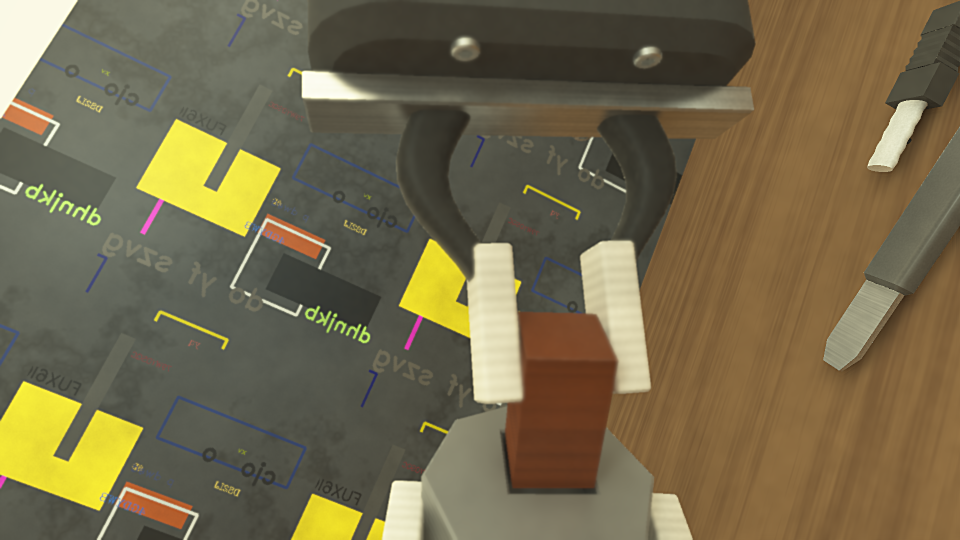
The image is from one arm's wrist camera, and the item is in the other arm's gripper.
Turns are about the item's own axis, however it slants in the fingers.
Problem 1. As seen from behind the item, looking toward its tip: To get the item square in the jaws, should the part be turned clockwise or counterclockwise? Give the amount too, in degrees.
7.8° counterclockwise
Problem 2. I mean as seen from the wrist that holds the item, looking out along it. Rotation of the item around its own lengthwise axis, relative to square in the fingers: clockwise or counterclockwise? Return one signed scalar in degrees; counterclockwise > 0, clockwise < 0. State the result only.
-7.8
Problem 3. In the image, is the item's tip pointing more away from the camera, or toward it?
away
